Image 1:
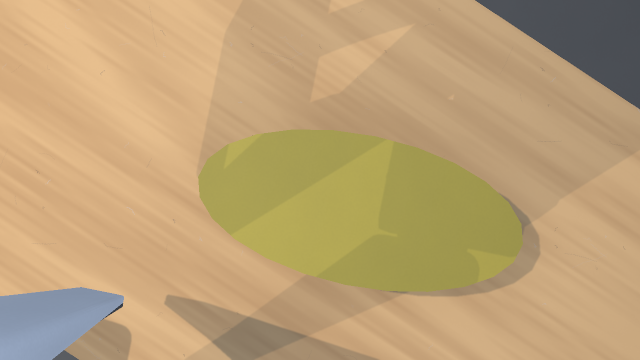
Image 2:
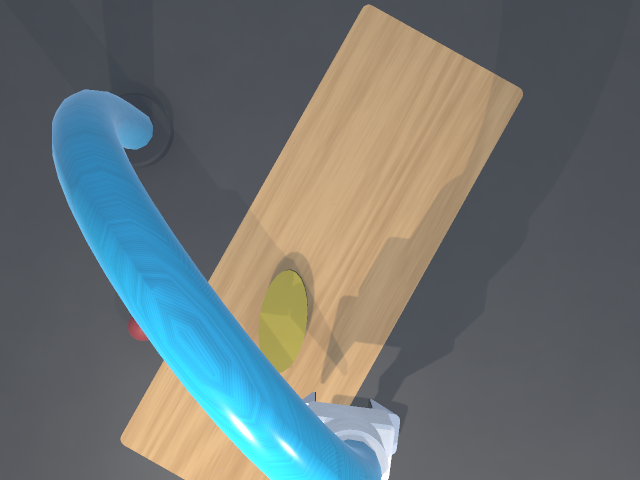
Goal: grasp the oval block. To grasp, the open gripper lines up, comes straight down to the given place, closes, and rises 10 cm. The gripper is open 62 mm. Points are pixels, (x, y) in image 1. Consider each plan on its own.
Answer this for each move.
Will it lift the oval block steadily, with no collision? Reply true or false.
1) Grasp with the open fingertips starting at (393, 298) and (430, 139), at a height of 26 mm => true
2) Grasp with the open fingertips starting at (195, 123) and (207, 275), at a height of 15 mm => false
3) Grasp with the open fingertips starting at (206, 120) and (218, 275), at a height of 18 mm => false
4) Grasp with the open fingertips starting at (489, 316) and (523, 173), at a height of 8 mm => false
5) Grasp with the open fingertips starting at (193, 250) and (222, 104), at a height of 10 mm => false
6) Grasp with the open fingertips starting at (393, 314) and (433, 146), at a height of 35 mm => false
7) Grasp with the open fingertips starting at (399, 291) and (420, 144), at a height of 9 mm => true
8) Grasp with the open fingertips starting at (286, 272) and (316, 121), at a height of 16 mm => true
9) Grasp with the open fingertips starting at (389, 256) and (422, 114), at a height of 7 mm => false
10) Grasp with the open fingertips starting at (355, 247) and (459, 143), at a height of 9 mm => false
